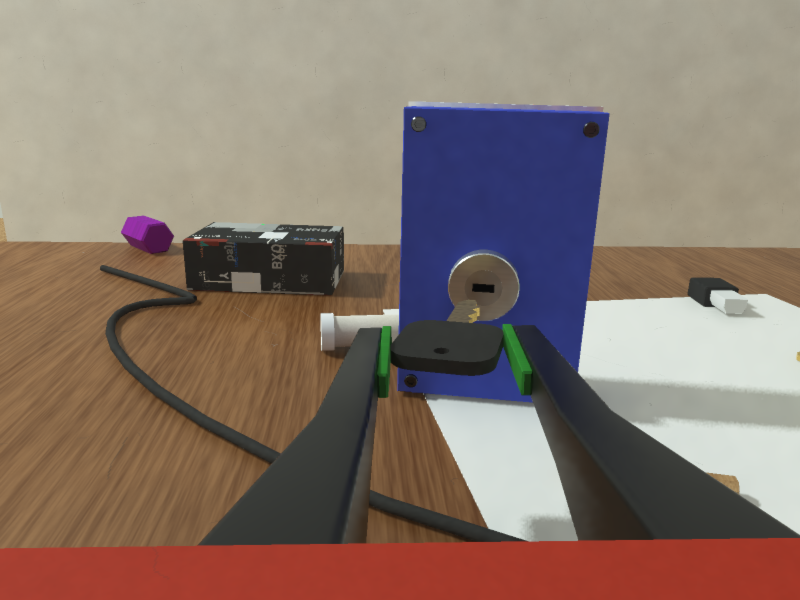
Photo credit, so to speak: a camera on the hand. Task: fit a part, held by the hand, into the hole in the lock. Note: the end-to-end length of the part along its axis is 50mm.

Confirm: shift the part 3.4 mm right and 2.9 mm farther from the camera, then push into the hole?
Not yet. Tilt the part's back end 8 degrees right, pivoting on its tip. Turn it 3 degrees clockwise, as seen from its back end. Then make that move, and push it straight in.

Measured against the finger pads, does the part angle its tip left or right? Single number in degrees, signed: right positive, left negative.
15
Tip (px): (471, 303)
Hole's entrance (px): (483, 288)
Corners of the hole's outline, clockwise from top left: (472, 283), (494, 284), (494, 293), (472, 291)
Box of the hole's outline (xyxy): [472, 283, 494, 293]
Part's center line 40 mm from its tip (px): (444, 351)
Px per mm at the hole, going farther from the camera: 2.7
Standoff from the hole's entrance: 27.6 mm
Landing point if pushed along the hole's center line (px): (474, 279)
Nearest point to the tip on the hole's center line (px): (481, 313)
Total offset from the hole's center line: 4.5 mm
